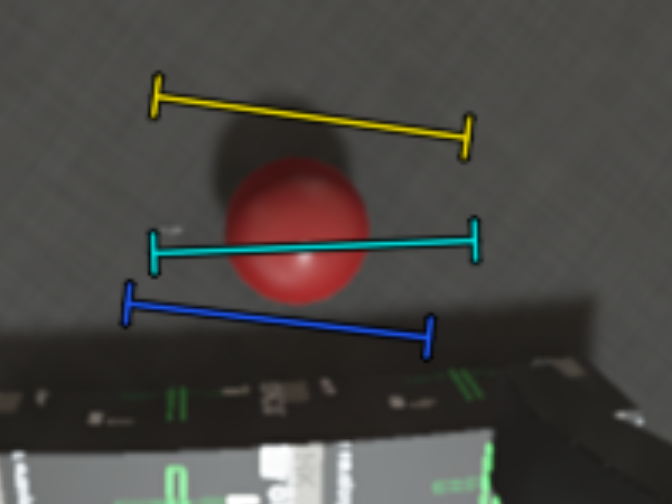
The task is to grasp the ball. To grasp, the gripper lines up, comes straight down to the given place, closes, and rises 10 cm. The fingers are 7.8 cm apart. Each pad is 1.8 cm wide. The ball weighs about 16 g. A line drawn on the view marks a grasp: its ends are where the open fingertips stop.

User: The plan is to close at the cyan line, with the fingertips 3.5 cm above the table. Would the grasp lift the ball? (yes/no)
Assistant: no
